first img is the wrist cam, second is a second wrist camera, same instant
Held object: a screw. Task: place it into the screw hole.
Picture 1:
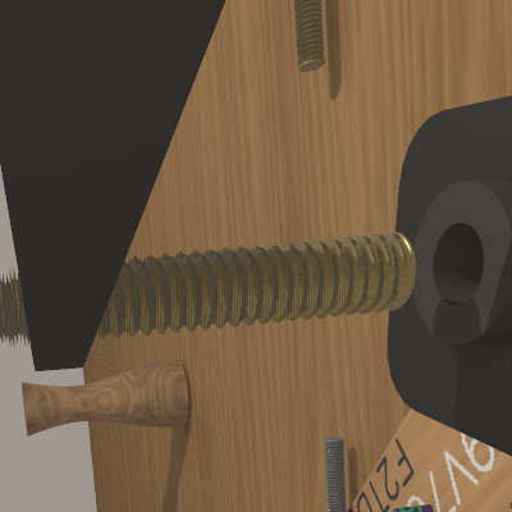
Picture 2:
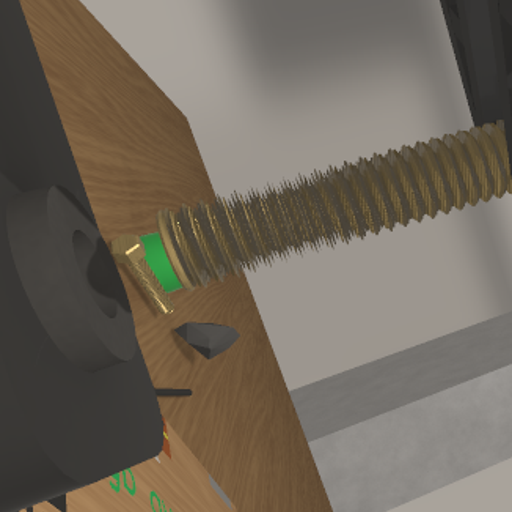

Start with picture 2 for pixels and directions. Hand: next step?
It's lined up and straight, so push it straight in.
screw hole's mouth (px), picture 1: x=457, y=264
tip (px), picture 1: x=396, y=271
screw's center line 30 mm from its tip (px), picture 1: x=105, y=299
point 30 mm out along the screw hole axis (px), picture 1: x=168, y=293
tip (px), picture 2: x=172, y=252
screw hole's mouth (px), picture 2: x=95, y=274
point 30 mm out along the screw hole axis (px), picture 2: x=416, y=183
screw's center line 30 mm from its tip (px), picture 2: x=474, y=166
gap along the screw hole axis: 6.4 mm
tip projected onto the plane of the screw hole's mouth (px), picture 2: x=95, y=274
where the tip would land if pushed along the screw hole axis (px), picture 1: x=457, y=265
